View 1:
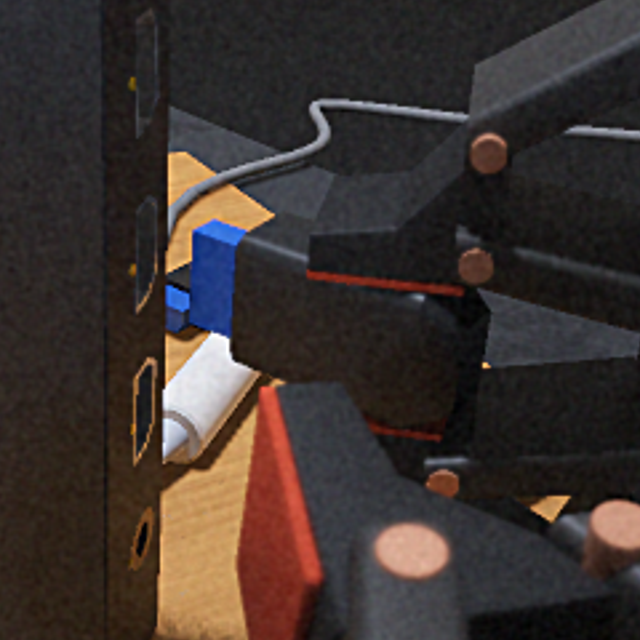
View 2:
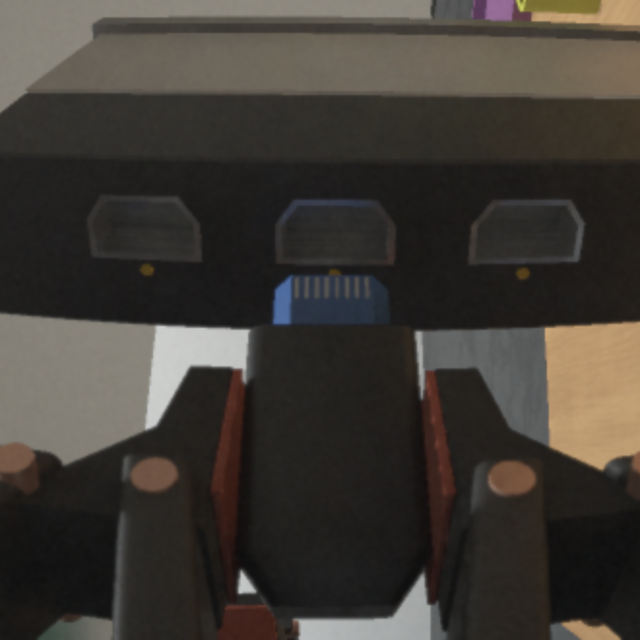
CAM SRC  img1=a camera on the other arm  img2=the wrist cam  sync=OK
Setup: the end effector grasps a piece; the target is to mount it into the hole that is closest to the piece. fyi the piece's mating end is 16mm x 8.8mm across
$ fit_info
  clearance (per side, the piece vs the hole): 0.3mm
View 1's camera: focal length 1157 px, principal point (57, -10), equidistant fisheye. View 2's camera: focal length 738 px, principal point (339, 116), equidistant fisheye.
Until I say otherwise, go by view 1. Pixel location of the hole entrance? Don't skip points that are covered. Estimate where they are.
(146, 249)

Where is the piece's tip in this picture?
(207, 266)

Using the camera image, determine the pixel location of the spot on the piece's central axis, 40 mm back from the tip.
(435, 349)

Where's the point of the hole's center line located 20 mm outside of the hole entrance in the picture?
(267, 266)

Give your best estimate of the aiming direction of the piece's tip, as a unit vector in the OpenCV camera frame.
[-0.72, -0.16, 0.68]

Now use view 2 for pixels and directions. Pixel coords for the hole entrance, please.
(335, 233)

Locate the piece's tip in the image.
(331, 292)

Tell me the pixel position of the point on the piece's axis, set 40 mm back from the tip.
(333, 566)

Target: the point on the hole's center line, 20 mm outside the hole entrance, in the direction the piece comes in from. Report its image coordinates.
(334, 303)

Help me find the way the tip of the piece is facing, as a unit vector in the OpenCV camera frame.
[-0.01, -0.66, 0.75]

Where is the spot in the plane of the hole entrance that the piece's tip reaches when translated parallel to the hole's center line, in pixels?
(332, 254)

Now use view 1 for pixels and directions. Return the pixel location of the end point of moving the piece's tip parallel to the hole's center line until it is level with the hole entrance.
(139, 257)

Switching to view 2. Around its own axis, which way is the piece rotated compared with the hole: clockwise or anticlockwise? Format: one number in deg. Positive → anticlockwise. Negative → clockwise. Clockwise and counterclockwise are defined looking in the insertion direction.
0

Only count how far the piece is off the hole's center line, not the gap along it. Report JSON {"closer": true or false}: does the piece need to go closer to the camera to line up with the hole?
{"closer": true}

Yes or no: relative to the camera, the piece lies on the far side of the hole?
Yes

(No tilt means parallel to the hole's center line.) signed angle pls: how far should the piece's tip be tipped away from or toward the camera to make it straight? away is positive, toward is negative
+22°

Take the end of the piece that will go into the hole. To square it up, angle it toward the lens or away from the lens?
Away from the lens

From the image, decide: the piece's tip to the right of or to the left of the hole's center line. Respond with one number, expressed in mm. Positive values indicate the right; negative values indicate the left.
-0.4

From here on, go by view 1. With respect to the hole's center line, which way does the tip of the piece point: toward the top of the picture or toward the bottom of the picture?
Up
